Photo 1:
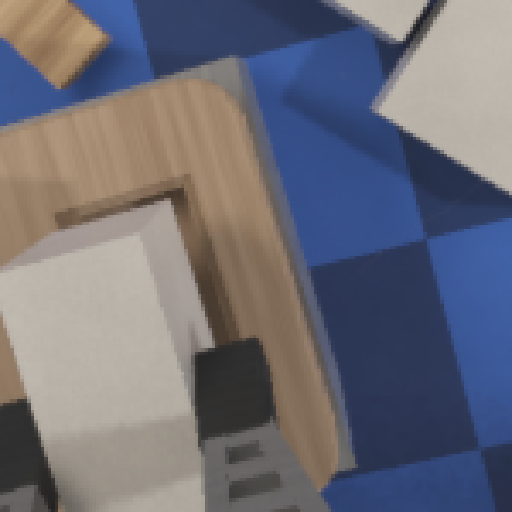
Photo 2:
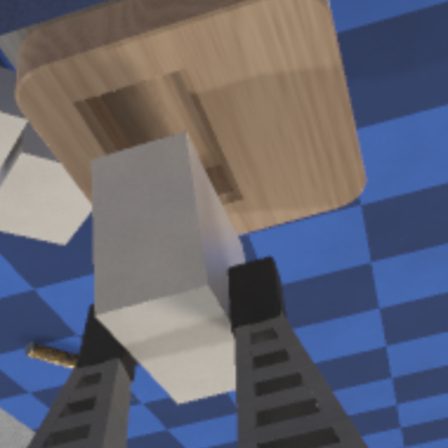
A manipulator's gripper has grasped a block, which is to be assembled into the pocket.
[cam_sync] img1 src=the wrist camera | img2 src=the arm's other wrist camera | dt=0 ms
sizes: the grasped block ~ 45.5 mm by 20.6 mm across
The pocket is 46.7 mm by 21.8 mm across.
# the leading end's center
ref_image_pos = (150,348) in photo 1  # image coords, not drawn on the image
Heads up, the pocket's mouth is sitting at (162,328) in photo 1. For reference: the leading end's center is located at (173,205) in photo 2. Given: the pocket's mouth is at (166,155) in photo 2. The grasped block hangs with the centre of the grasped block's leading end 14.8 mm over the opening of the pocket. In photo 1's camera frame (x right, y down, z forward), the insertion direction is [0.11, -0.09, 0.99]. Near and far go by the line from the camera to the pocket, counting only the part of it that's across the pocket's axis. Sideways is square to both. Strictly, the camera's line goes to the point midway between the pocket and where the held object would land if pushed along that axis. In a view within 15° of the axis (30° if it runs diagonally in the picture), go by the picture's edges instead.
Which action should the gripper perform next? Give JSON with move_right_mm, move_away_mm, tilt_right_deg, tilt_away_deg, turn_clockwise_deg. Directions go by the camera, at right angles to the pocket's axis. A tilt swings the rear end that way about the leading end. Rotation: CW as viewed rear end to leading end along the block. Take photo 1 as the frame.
{"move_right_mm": 0.4, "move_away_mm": 0.3, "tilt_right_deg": 0, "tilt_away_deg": 0, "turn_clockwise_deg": 0}
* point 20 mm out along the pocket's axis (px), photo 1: (147,359)
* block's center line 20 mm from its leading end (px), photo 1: (132,384)
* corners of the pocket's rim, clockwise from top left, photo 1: (66,221), (182,187), (258,436), (142,466)
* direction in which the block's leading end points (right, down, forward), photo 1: [0.11, -0.09, 0.99]
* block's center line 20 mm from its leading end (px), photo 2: (182,282)
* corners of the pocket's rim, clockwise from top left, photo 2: (84,106), (179,77), (235,196), (157,218)
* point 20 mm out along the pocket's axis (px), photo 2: (174,223)
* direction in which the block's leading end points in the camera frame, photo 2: [-0.13, -0.74, 0.66]
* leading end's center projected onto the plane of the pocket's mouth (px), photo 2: (168,156)
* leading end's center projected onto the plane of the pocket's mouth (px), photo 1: (160,326)
